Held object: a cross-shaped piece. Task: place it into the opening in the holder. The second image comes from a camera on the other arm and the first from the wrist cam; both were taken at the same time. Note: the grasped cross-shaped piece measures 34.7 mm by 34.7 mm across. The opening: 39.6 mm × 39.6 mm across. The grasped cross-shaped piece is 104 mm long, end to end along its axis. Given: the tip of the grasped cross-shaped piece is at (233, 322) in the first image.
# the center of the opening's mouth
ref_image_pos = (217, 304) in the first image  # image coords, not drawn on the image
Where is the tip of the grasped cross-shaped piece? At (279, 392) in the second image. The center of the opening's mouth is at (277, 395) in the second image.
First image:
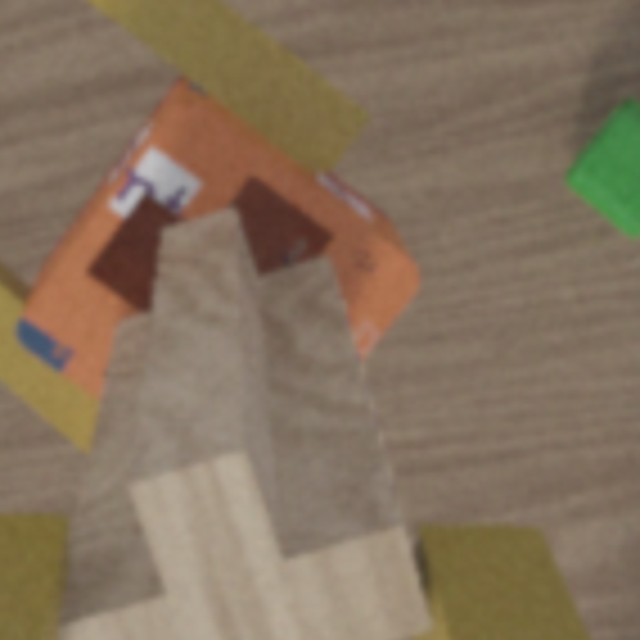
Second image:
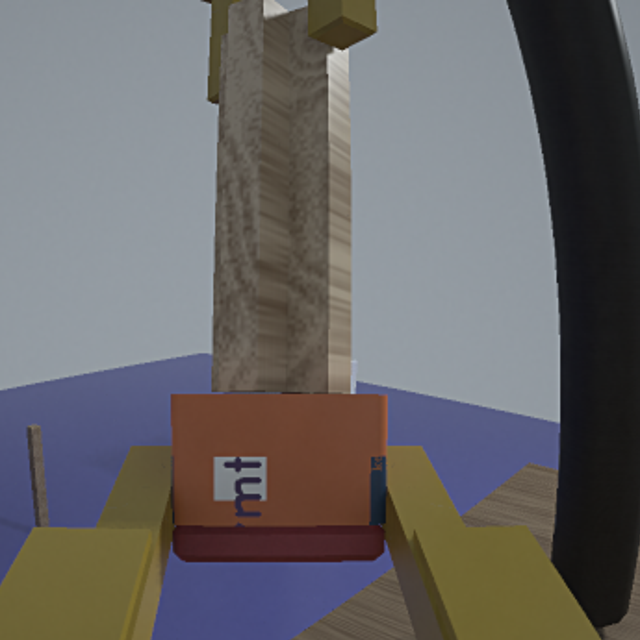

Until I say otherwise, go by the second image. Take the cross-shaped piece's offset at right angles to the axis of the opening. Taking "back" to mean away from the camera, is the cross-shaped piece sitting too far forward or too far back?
too far back

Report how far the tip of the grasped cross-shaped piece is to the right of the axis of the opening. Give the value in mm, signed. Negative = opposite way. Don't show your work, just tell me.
0.5

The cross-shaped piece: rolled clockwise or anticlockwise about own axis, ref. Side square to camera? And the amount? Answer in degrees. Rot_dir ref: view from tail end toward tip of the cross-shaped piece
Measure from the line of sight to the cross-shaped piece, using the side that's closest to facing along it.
Clockwise, 34 degrees

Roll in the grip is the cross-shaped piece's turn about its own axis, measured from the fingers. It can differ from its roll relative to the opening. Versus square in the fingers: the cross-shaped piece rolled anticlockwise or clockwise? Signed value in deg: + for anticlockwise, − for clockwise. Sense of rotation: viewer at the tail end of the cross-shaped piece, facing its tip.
19

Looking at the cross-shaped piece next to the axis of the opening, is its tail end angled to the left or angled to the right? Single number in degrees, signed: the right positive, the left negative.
1

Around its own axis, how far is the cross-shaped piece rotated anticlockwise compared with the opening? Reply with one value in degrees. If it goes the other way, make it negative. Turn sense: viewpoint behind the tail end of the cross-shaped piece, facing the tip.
-35
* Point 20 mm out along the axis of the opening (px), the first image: (218, 340)
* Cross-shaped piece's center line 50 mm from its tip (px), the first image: (237, 432)
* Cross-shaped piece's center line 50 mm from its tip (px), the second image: (281, 201)
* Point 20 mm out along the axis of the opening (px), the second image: (277, 315)
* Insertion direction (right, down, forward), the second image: [0.00, 1.00, 0.06]
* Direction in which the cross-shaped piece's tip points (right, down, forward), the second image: [-0.02, 1.00, 0.06]
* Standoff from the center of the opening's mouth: 0.6 mm
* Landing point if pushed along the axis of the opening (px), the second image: (279, 395)
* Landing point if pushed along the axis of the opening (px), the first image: (233, 321)
